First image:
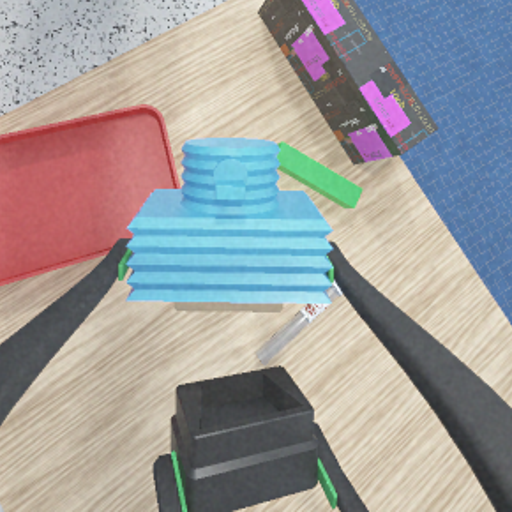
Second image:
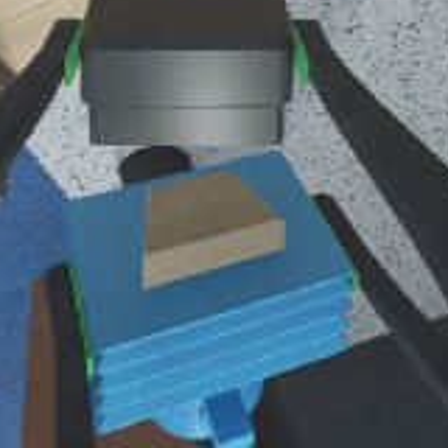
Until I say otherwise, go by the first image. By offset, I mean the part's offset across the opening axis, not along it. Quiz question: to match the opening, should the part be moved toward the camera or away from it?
Toward it
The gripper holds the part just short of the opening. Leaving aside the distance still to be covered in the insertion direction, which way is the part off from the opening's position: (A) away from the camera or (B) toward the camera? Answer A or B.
A
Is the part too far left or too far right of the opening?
left
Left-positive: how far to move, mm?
-5.0 mm
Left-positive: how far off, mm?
5.0 mm
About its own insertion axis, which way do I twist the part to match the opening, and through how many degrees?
Counterclockwise, through 18 degrees.
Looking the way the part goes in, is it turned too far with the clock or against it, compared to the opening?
With it
